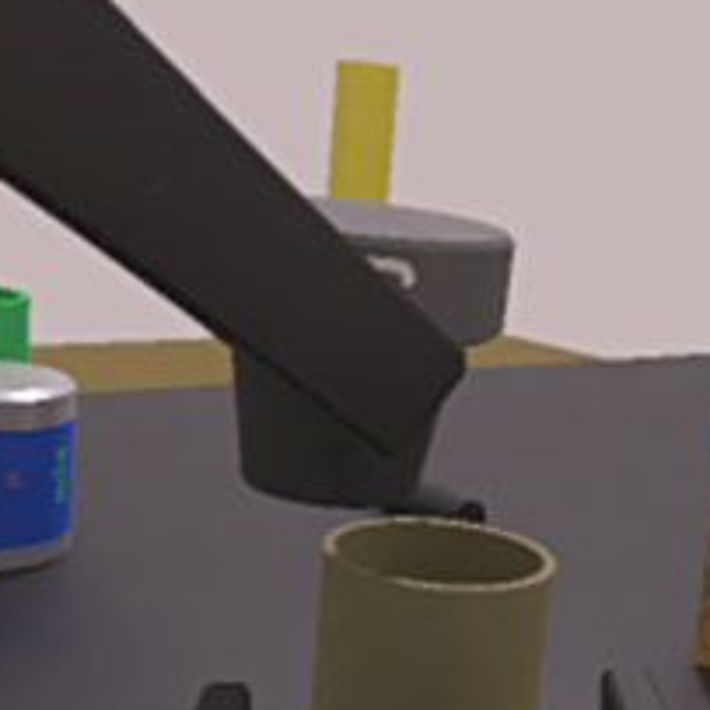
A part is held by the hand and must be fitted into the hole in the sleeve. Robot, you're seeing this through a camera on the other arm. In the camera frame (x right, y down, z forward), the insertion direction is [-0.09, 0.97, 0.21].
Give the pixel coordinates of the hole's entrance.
(439, 551)
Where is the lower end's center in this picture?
(329, 481)
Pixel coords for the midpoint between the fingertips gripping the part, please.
(363, 372)
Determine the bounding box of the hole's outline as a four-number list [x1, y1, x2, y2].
[334, 521, 544, 586]
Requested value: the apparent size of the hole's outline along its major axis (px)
211 px
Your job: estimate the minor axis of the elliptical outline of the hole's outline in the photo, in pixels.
62 px
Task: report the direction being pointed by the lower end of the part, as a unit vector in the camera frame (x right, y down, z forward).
[-0.12, 0.96, 0.24]
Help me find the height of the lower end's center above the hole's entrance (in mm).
11.0 mm
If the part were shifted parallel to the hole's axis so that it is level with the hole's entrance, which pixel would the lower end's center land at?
(323, 557)
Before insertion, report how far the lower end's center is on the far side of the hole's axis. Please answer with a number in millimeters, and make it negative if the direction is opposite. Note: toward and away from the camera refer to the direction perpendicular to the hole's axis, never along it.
-7.6
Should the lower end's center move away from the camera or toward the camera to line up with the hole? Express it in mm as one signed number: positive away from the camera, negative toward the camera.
7.6
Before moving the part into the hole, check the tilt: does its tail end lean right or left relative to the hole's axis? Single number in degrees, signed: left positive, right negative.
-1
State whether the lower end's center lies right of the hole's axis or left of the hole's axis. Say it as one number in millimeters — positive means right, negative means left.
-16.5
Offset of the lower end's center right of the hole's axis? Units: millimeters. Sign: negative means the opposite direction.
-16.5
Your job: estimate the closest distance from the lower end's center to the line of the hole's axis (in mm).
18.2 mm
